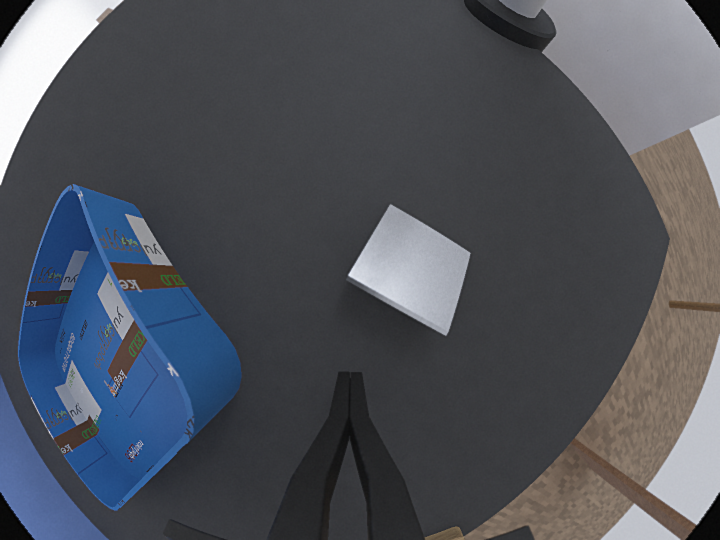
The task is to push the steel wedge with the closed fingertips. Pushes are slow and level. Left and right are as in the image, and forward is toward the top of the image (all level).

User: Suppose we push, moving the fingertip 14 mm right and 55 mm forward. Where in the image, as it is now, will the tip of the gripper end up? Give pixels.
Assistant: [381, 262]

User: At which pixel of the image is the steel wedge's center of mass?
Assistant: [409, 275]

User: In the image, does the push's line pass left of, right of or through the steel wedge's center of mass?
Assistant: Left of it

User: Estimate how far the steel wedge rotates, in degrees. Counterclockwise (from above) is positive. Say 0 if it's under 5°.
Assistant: -35
